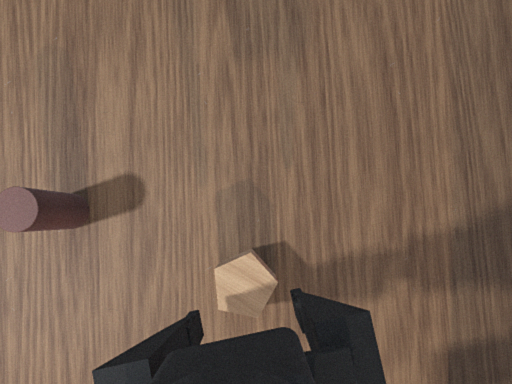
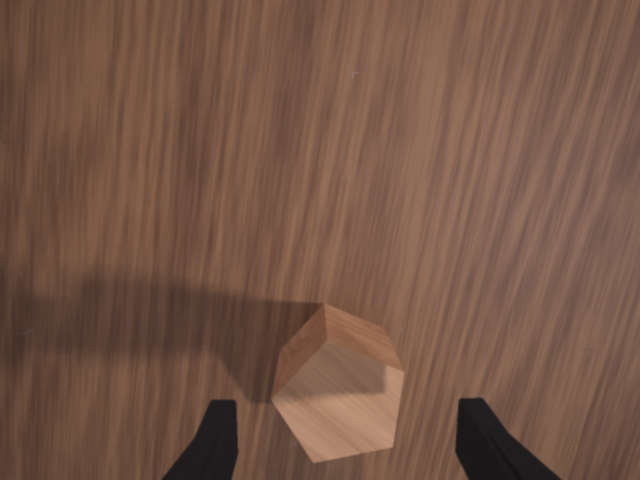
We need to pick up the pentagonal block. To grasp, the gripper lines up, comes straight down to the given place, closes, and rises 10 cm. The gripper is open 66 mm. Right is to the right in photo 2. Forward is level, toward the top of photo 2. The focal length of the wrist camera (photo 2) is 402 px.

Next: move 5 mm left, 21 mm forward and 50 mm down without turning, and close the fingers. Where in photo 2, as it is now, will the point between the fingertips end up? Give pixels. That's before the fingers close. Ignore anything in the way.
(325, 304)

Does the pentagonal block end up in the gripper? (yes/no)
no
